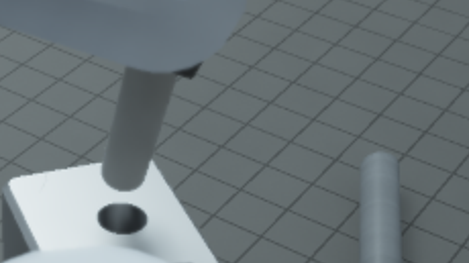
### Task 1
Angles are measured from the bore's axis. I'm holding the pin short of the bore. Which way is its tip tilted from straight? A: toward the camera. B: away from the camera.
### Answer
B
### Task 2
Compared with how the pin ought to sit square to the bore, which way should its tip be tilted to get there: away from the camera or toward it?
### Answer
Toward it
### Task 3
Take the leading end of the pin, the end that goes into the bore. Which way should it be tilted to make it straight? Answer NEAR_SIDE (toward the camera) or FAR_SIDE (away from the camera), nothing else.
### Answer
NEAR_SIDE
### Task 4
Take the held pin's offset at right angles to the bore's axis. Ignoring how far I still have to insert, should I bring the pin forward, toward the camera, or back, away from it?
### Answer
I should bring it forward.
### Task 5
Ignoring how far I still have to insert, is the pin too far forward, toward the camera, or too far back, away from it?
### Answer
It's too far back.
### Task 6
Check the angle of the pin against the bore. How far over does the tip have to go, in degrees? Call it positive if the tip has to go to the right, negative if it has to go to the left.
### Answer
+6°
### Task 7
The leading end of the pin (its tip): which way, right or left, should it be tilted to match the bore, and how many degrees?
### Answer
Right, 6°
